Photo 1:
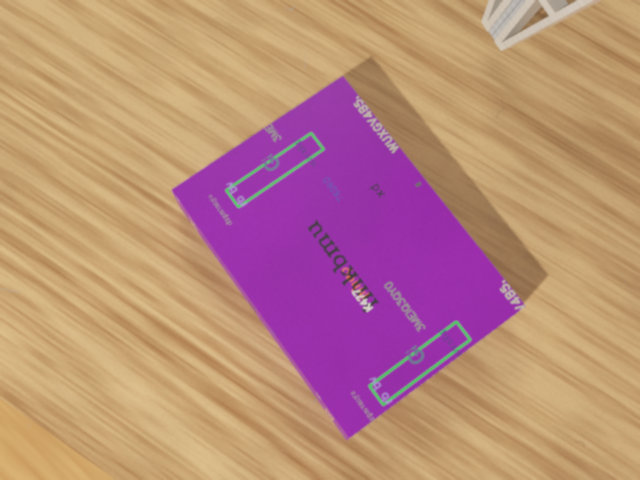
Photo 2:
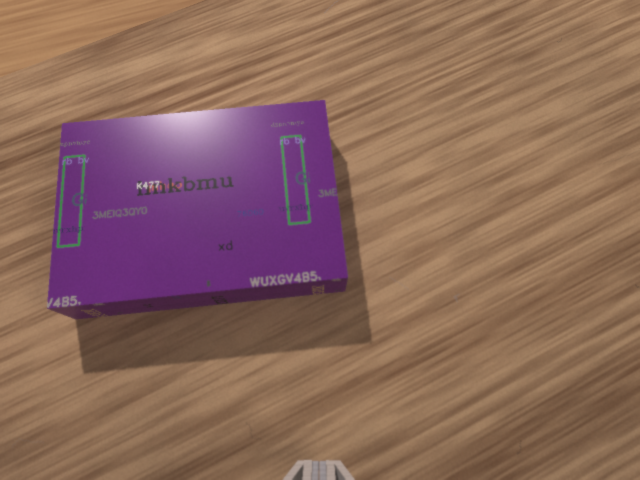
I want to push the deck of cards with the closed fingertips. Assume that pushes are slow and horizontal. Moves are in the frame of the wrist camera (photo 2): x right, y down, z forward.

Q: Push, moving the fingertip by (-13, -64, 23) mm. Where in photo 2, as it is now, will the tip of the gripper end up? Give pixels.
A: (278, 238)

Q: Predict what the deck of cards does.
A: It slides, and turns counterclockwise by about 15° (seen from above).

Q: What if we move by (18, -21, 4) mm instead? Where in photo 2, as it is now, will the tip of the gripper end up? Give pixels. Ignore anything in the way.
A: (383, 390)

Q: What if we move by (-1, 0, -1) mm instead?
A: (315, 471)
